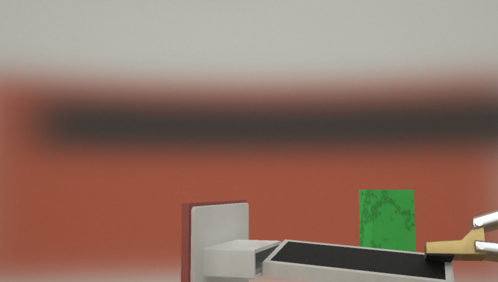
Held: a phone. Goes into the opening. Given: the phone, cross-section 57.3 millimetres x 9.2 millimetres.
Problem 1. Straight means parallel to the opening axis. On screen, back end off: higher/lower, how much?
Lower, 4°

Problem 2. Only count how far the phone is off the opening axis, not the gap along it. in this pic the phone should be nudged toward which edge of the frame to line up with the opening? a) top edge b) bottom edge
b
